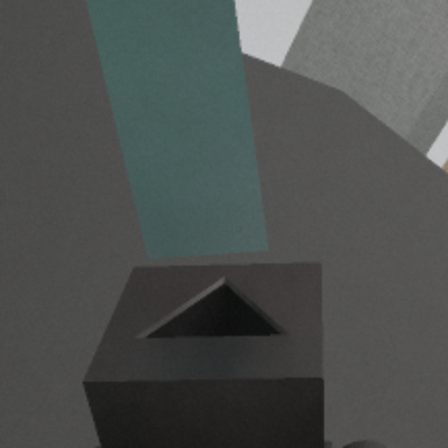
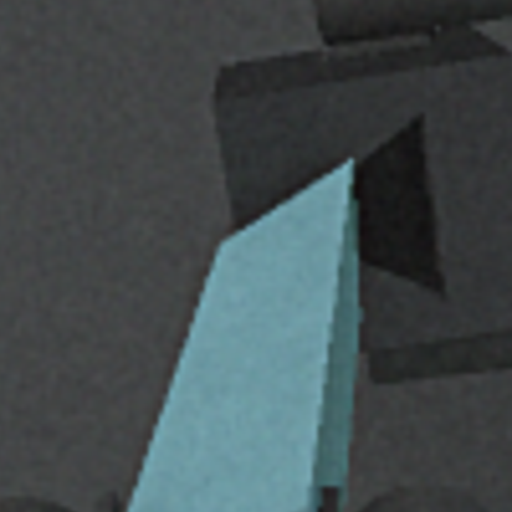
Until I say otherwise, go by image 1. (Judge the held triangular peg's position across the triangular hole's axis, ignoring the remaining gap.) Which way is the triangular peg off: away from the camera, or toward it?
away

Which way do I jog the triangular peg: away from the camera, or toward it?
toward

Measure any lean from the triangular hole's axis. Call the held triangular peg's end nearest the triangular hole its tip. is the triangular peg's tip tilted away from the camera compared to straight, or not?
no

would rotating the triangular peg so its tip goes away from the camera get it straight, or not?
yes

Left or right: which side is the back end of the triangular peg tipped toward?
Left

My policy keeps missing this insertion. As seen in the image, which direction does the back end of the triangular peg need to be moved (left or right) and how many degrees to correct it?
Right, 4 degrees

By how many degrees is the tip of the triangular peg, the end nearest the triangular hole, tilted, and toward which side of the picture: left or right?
4° to the right

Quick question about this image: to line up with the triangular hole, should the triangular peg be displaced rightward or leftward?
It should be displaced leftward.
